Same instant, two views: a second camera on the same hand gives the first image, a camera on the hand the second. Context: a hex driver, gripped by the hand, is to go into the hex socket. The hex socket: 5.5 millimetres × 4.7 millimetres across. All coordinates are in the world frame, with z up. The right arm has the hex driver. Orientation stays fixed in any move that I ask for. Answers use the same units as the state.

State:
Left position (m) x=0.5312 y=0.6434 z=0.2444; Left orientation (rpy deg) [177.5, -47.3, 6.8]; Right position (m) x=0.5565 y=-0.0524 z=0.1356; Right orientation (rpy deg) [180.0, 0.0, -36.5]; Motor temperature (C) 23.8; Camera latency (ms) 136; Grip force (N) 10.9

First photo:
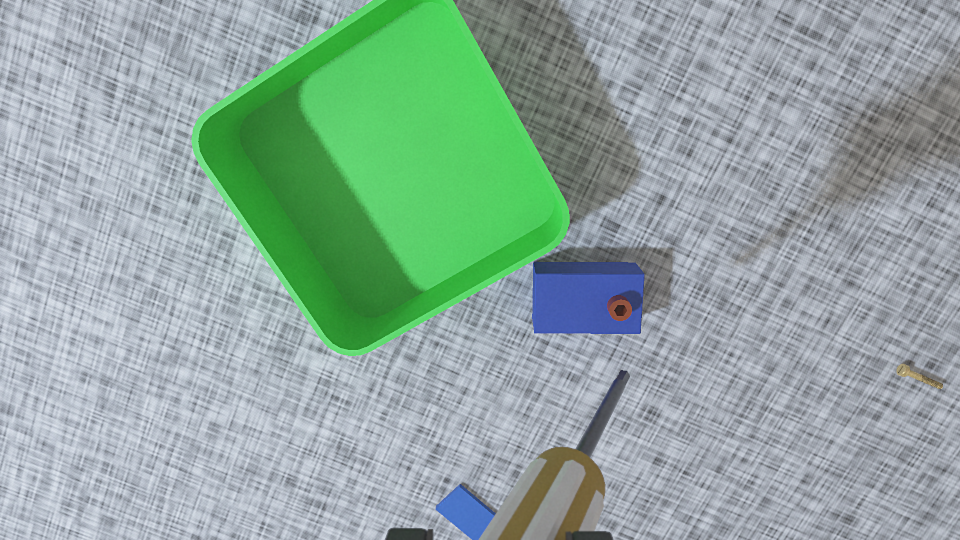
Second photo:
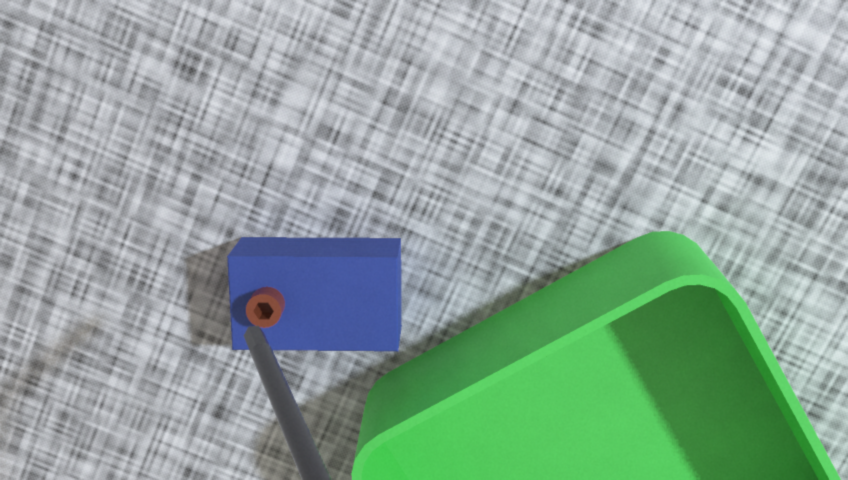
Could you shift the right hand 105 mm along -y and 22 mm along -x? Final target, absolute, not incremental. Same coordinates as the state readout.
x=0.5345 y=-0.1574 z=0.1356
